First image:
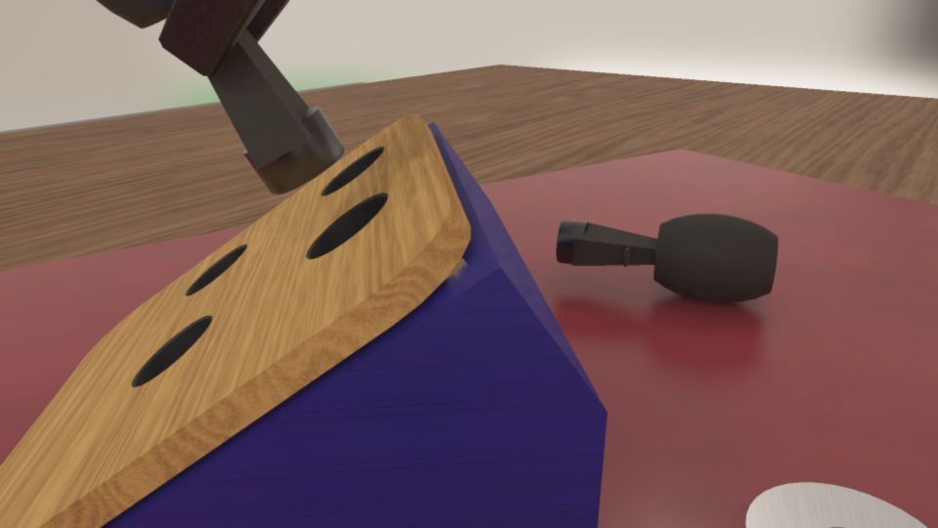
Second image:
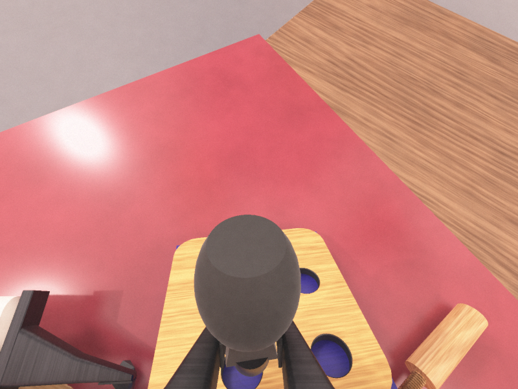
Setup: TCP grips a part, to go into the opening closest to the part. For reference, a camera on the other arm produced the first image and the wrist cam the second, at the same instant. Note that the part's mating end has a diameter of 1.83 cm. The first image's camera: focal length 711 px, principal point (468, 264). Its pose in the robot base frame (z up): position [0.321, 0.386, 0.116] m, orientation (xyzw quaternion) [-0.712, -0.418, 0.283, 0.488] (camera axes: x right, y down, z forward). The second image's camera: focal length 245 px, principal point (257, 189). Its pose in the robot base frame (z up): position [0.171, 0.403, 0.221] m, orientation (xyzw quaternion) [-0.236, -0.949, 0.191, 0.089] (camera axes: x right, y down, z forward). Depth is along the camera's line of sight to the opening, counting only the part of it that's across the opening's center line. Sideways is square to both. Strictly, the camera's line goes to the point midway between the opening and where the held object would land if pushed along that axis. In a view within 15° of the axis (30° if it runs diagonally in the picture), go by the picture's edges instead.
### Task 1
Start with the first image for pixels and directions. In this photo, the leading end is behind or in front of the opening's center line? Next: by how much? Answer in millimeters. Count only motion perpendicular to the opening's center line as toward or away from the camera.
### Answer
4.7 mm behind
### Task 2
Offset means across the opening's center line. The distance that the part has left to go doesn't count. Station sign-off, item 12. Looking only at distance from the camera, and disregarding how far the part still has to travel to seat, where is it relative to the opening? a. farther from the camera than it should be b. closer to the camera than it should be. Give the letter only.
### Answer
a
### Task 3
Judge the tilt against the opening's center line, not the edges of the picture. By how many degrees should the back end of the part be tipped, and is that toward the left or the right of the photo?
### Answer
6°, toward the left.
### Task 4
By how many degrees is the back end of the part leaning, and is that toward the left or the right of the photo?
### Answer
6°, toward the right.
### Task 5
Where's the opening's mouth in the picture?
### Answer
(346, 225)
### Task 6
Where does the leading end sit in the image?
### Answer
(309, 172)
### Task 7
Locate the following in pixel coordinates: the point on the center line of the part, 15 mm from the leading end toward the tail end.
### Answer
(268, 110)
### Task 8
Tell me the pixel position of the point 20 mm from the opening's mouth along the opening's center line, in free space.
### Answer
(284, 149)
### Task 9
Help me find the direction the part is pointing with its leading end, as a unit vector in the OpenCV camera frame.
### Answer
[0.47, 0.79, 0.39]
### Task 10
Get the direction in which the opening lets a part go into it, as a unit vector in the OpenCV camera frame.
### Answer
[0.56, 0.74, 0.37]
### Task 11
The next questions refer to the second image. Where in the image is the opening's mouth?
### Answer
(242, 368)
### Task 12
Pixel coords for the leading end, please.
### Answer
(251, 354)
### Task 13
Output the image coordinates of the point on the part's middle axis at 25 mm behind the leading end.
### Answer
(250, 332)
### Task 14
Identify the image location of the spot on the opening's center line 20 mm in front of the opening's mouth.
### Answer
(240, 348)
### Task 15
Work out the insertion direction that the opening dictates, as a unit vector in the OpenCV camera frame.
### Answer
[0.00, 0.85, 0.52]
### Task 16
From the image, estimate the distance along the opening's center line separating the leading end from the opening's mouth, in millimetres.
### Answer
12.8
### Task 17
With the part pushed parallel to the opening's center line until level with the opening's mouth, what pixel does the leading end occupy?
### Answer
(251, 367)
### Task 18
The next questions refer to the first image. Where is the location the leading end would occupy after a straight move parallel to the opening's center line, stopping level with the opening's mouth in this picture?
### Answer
(347, 218)
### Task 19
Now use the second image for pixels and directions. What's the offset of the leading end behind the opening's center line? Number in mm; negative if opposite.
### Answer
0.3
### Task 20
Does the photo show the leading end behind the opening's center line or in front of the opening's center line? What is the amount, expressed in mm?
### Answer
0.3 mm behind
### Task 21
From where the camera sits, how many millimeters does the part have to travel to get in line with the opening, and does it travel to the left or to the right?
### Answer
4.8 mm, to the left
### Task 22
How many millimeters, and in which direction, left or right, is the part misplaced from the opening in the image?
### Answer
4.8 mm, right
